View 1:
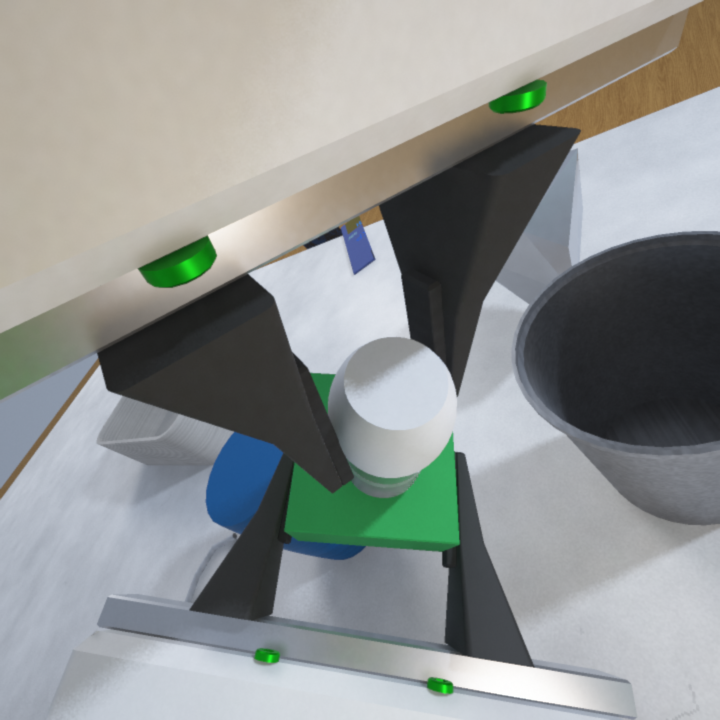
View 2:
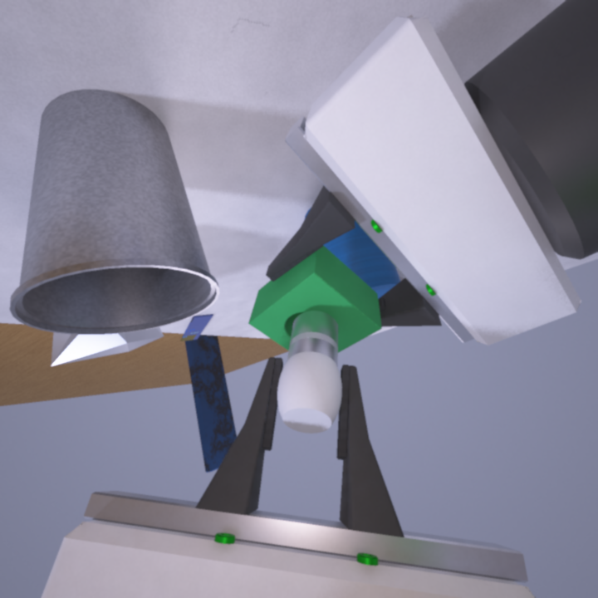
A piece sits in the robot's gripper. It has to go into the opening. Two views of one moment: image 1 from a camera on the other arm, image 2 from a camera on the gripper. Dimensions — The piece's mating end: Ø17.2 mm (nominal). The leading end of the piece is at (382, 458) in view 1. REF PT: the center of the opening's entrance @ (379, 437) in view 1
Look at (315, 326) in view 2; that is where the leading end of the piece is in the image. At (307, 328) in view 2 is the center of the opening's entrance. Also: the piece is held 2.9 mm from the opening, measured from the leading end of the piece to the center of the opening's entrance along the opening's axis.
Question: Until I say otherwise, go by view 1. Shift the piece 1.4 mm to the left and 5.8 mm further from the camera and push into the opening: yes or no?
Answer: Yes. It's already straight, so go ahead.
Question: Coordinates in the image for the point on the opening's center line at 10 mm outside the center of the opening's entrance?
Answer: (380, 421)
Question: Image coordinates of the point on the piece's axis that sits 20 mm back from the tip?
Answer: (387, 427)
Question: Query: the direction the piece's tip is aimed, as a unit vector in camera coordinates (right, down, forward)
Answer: [0.01, 0.51, 0.86]
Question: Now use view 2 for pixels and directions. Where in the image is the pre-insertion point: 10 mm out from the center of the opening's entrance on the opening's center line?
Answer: (304, 348)
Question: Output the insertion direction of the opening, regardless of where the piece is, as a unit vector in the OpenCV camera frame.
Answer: [0.11, -0.65, 0.75]
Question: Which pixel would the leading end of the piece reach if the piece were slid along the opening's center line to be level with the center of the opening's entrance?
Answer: (316, 320)
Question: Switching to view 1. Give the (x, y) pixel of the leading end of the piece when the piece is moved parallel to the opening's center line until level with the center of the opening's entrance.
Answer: (381, 462)
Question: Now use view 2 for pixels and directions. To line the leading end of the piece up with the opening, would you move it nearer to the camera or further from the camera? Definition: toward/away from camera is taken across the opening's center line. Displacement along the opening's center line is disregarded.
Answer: further
